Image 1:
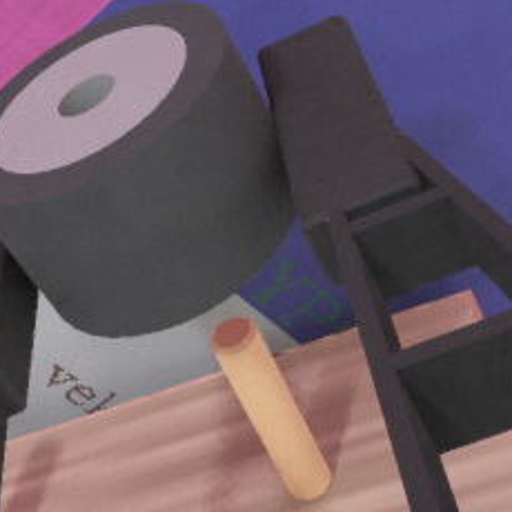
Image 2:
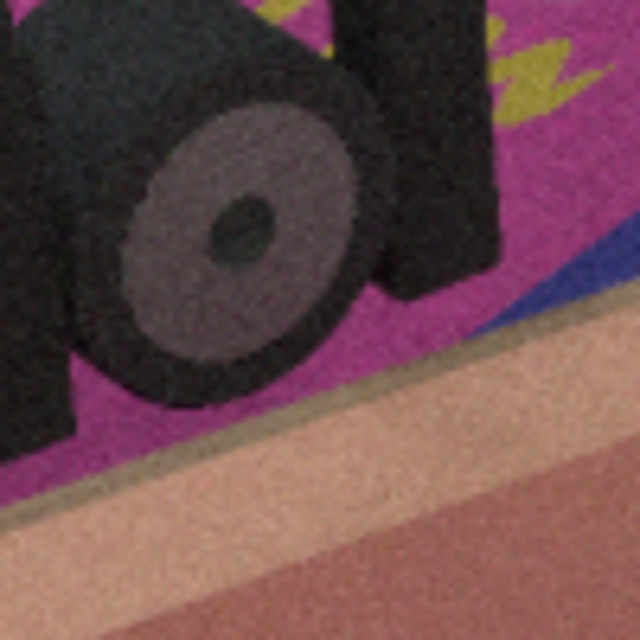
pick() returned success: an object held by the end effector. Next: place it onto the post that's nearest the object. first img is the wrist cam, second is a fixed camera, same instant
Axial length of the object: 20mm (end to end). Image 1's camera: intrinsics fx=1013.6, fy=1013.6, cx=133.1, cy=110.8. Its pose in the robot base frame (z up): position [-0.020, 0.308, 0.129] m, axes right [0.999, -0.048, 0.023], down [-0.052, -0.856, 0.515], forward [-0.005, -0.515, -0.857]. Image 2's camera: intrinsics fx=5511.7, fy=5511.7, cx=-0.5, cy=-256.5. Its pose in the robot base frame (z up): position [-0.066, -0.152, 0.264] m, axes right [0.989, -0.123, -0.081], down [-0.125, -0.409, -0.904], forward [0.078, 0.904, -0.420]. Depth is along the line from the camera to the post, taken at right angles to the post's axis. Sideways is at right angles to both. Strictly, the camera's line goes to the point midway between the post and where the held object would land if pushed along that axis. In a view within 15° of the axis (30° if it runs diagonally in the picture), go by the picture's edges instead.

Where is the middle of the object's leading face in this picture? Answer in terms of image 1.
(174,230)

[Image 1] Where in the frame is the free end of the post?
(231,332)

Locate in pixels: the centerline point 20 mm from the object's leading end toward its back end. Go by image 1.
(87,97)

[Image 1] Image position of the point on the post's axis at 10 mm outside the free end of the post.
(202,277)

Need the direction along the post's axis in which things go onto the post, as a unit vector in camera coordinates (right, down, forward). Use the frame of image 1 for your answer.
[0.40, 0.78, 0.48]

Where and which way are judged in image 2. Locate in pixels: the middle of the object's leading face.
(242,234)

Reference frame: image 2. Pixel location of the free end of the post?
(378,413)

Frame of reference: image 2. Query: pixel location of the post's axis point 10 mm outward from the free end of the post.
(313,359)

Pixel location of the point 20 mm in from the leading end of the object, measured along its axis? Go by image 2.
(107,141)

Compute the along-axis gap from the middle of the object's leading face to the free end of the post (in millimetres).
22.3 mm

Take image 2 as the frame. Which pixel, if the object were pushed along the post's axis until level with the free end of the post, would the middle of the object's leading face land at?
(386,350)

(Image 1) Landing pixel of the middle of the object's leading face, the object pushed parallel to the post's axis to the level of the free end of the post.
(243,360)

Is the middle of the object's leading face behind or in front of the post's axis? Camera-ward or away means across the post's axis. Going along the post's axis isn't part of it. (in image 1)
in front

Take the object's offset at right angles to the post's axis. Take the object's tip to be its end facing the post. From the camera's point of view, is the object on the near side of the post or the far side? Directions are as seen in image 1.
The near side.

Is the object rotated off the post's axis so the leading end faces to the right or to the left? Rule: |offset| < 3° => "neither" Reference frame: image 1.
right

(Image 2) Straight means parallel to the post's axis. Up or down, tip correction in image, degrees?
Down 3°

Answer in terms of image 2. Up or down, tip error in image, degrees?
Up 3°

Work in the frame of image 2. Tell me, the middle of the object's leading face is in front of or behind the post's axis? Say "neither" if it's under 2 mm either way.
in front

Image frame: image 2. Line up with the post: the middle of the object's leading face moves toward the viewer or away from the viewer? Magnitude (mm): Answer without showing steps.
away, 3.6 mm
